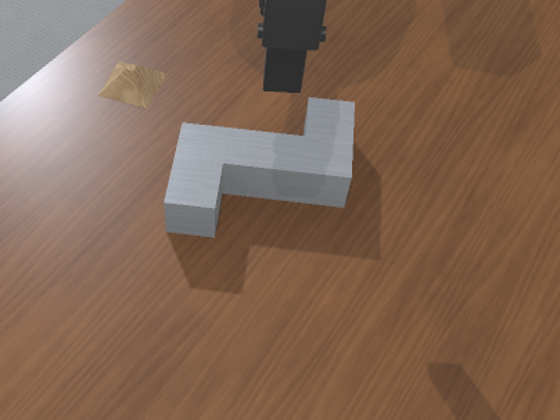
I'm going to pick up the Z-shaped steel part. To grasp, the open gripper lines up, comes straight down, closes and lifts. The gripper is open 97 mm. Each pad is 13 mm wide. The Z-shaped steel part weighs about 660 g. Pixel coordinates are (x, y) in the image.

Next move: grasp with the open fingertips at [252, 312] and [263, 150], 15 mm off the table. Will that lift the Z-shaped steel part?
No
